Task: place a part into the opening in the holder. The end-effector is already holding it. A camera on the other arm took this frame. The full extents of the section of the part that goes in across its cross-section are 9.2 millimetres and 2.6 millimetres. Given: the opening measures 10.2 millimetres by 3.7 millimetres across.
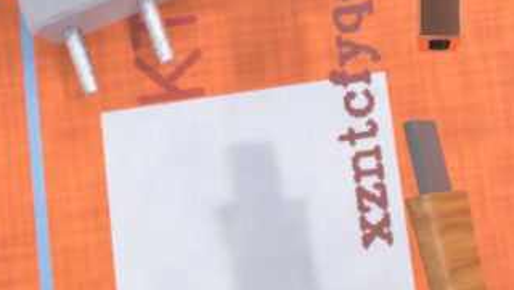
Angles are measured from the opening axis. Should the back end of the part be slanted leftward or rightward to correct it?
It should be slanted leftward.
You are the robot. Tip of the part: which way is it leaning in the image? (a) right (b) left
b
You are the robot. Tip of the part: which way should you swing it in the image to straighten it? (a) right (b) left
a
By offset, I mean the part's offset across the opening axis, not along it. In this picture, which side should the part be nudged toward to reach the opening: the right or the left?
It should be nudged toward the right.
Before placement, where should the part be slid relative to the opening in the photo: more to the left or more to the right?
It should be slid more to the right.
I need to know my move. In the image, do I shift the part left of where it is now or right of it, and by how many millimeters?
Right of it, 3.6 mm
